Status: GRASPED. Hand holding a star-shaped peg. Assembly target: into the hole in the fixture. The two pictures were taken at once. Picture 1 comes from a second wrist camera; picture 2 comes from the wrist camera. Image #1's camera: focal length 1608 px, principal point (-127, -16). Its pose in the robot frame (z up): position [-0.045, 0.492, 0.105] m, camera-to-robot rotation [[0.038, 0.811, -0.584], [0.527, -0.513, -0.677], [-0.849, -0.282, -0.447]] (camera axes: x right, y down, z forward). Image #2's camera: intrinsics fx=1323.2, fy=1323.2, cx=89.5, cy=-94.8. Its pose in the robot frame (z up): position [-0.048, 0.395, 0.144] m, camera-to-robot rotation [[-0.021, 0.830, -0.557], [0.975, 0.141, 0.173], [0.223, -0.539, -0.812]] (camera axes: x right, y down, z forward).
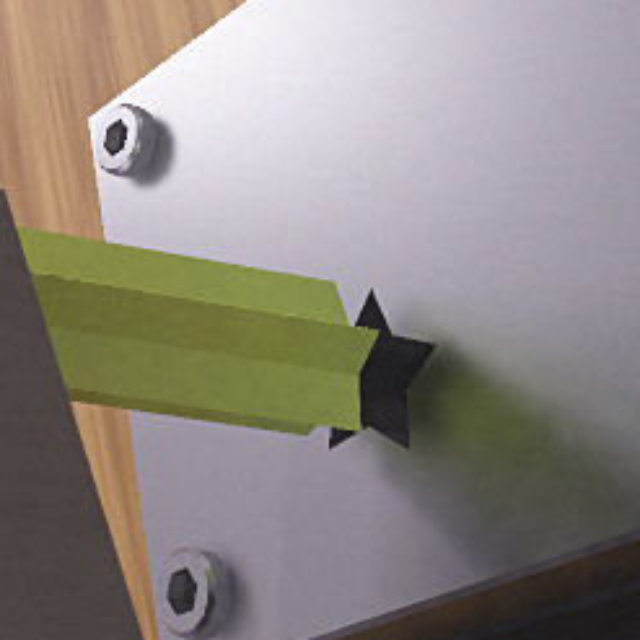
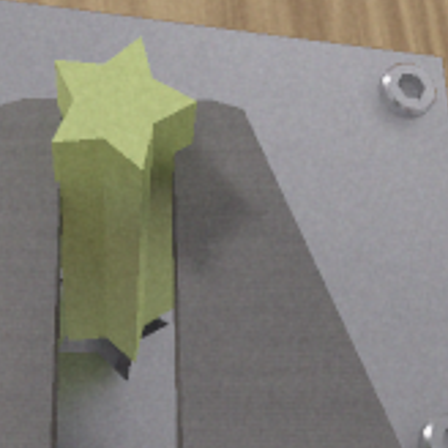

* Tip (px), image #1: (333, 364)
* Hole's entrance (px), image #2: (108, 319)
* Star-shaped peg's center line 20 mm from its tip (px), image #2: (117, 215)
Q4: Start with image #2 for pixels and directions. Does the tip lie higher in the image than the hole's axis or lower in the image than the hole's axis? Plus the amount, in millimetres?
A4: 0 mm
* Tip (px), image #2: (116, 306)
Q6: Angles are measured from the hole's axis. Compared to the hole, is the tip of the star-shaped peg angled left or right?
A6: Right.
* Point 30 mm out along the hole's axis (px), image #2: (201, 205)
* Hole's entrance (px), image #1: (369, 376)
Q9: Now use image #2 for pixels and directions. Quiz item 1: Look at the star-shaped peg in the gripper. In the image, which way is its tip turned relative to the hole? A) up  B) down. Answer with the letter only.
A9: B
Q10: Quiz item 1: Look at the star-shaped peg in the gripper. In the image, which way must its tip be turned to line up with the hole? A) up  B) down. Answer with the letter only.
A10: A
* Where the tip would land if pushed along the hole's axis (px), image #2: (108, 316)
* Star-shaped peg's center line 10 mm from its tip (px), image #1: (196, 342)
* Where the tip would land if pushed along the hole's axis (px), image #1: (368, 373)
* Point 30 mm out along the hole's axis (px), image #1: (1, 286)
